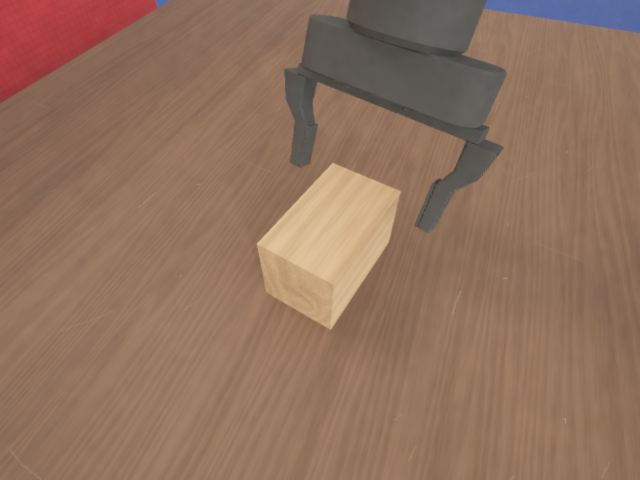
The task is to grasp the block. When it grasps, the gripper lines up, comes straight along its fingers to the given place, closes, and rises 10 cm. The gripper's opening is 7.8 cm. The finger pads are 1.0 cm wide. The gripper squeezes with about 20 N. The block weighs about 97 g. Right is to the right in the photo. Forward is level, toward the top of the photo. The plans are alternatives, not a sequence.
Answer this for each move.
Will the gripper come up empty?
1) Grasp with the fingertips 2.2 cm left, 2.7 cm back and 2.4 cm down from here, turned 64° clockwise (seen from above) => Yes.
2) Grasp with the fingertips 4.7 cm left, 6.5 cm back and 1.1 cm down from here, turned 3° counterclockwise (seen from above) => Yes.
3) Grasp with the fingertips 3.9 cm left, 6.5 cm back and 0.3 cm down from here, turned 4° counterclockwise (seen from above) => Yes.
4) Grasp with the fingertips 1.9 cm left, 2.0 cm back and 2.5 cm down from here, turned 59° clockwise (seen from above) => Yes.
